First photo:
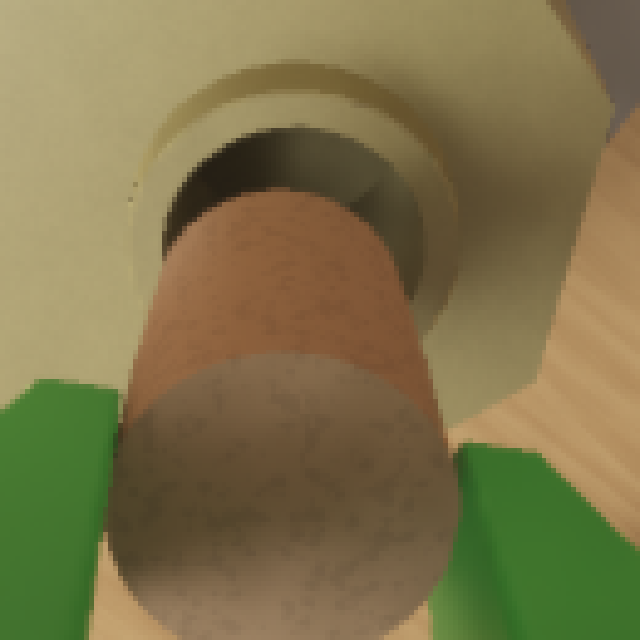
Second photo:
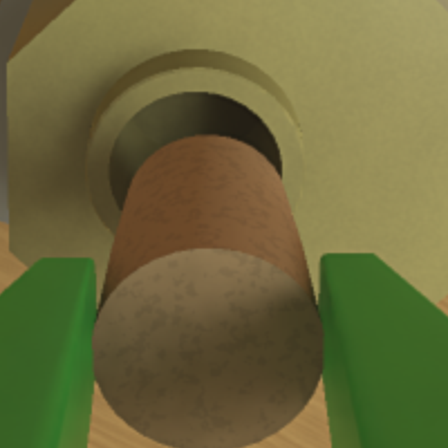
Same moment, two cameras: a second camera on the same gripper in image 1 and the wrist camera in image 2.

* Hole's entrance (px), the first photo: (294, 248)
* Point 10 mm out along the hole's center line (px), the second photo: (195, 206)

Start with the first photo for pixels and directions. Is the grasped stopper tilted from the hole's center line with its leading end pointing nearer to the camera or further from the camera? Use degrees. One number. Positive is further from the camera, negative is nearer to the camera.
1
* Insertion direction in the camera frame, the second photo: [-0.02, -0.25, 0.97]
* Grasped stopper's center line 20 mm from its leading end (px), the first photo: (280, 427)

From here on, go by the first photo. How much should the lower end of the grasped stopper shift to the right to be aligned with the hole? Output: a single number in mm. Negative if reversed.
1

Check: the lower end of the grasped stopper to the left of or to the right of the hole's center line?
Left
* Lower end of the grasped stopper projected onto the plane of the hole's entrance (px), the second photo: (206, 171)
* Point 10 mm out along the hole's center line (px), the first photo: (295, 301)
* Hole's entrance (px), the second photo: (195, 172)
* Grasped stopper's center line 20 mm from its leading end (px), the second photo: (207, 294)
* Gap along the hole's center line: 11 mm
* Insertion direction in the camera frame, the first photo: [-0.01, -0.28, 0.96]
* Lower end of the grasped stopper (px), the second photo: (206, 208)
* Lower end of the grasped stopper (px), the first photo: (278, 303)
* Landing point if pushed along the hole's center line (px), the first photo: (278, 246)
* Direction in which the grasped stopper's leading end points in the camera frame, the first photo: [-0.02, -0.27, 0.96]

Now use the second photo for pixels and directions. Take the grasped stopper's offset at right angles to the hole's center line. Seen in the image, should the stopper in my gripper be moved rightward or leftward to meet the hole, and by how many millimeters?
Leftward, 2 mm

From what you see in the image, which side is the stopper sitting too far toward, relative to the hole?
The right
